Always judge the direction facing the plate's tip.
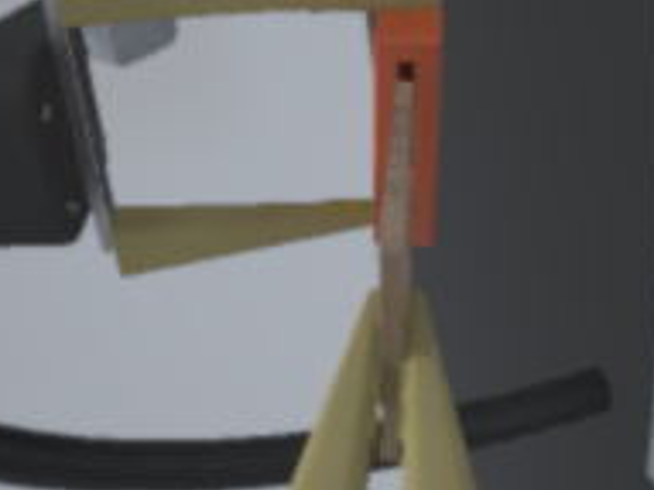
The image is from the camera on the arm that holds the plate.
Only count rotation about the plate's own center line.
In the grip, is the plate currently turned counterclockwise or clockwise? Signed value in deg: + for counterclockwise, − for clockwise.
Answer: 0.0
